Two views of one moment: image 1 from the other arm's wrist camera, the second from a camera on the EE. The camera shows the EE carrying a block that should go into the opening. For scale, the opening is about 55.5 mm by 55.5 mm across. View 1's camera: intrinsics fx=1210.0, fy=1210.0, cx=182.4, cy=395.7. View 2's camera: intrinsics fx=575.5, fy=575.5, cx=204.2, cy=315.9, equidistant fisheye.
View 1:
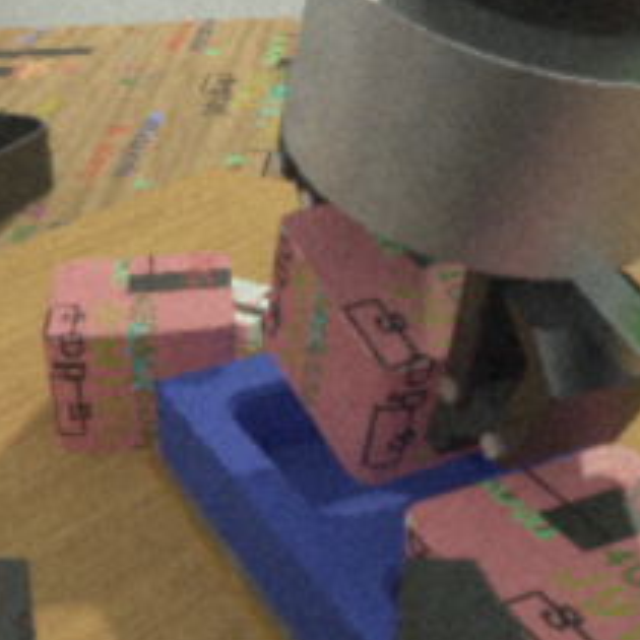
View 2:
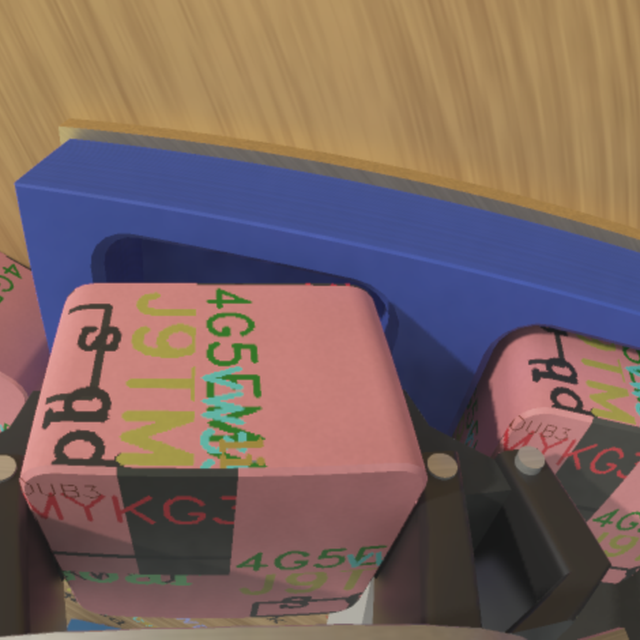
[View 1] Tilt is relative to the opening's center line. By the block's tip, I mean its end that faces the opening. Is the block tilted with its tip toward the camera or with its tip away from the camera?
It's tilted 16° with its tip away from the camera.

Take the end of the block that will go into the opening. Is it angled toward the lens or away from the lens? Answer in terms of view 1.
Away from the lens

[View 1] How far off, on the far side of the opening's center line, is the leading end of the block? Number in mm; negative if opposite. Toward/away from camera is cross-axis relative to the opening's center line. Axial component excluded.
3.0

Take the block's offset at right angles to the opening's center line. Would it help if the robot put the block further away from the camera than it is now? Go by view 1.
No

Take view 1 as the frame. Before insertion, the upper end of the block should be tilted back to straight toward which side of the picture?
Left

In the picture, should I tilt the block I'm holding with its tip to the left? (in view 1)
No

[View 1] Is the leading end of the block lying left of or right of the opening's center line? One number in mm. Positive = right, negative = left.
5.3

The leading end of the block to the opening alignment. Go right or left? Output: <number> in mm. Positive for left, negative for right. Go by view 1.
5.3

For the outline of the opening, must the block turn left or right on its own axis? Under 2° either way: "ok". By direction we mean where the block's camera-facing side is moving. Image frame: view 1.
ok
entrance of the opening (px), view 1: (378, 423)
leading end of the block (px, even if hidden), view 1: (402, 379)
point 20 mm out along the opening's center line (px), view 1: (379, 346)
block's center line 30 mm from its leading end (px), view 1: (427, 281)
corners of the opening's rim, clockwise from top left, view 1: (221, 399), (419, 347), (553, 449), (327, 518)
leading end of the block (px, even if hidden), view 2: (218, 389)
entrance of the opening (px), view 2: (231, 374)
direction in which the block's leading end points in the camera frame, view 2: [0.00, -0.66, 0.75]
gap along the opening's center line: 10.1 mm
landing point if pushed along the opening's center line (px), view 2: (233, 353)
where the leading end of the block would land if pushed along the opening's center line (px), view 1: (401, 417)
